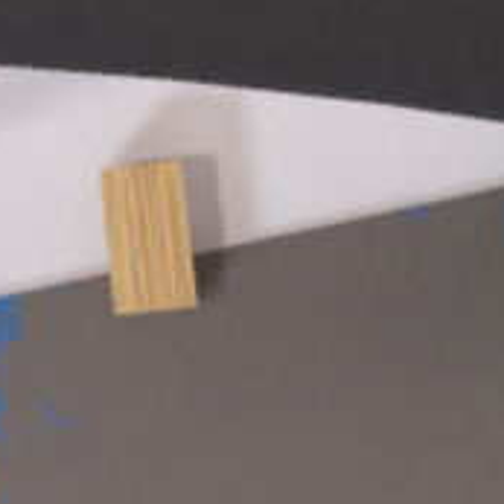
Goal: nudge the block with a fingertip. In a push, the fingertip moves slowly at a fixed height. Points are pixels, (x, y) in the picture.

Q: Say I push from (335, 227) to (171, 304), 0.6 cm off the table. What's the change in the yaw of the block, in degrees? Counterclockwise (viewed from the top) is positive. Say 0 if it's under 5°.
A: -32
